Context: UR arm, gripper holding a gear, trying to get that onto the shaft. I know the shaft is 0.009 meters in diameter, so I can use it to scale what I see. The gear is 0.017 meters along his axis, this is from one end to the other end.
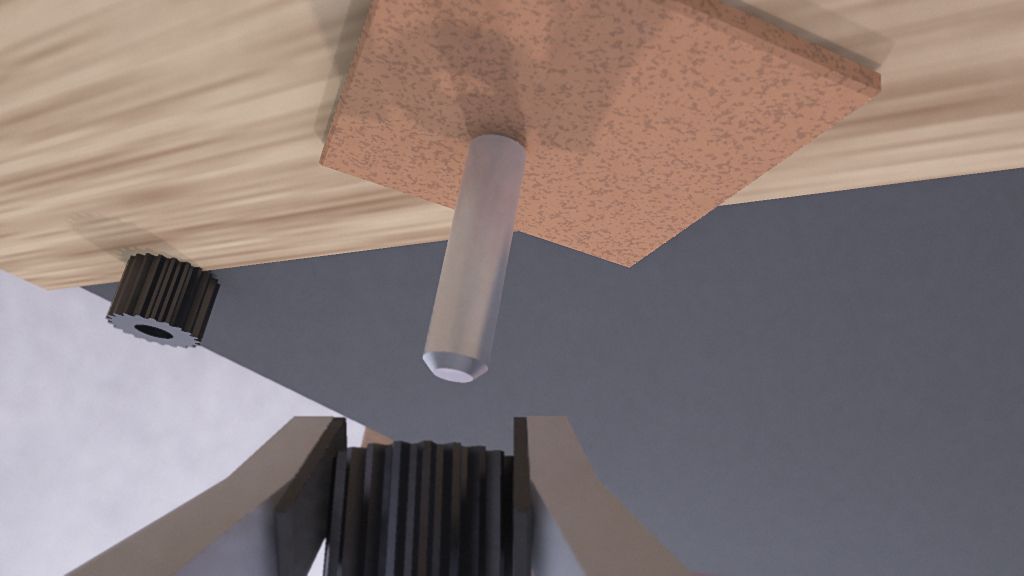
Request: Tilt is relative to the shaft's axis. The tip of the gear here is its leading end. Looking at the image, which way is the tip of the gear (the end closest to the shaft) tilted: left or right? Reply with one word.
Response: left
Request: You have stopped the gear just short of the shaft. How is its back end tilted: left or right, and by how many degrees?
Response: Right, 9°
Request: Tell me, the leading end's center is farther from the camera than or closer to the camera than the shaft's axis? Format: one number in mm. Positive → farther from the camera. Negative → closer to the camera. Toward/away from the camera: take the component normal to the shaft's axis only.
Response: 0
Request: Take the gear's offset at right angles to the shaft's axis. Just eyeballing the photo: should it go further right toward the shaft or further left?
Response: It should go further right.
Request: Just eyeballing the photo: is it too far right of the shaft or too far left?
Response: It's too far left.
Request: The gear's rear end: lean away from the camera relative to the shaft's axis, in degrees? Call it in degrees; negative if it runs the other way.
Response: -1
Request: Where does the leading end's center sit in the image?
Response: (425, 461)
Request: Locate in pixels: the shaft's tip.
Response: (452, 375)
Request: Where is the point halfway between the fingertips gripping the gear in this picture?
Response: (430, 452)
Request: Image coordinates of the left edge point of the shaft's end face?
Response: (432, 371)
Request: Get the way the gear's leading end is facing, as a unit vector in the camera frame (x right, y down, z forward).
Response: [0.00, -0.92, 0.40]
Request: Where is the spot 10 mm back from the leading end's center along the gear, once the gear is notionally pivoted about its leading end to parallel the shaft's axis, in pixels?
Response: (409, 541)
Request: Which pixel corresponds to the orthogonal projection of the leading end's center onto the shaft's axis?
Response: (435, 463)
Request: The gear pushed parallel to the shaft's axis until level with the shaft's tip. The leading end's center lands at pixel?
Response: (443, 373)
